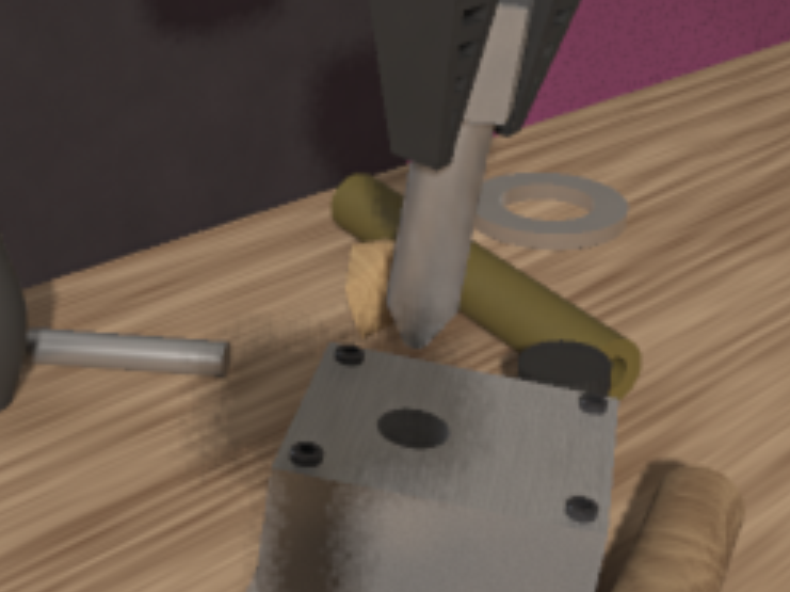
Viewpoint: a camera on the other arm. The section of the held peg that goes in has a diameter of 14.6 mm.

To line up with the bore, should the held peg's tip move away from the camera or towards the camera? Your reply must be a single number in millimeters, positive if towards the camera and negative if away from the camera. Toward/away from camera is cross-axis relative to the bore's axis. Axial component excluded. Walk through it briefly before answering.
Tip at x=414, y=343, bore at x=413, y=428
Gap along the axis ≈ 16.3 mm
Pushed straight in, it lands at x=402, y=412
Its miss has a component of 13.7 px away from the camera
Scale that way ≈ 2.58 px/mm
Offset = 13.7 / 2.58 = 5.3 mm
So: 5.3

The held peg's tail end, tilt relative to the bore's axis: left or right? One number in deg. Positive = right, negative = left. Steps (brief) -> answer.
Tip at x=414, y=343
30 mm back along its center line: x=440, y=206
If it were straight, that would be at x=437, y=209
The difference has a component of 2.0 px right
At about 5.12 px/mm, that's 2.0 / 5.12 = 0.4 mm
Its tail end leans asin(0.4 / 30) = 1° that way, so its tip points left
So: 1

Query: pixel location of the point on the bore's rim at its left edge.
x=376, y=422

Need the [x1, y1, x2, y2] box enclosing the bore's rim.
[376, 408, 450, 449]

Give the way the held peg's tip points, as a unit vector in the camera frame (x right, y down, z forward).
[-0.20, 0.93, 0.29]
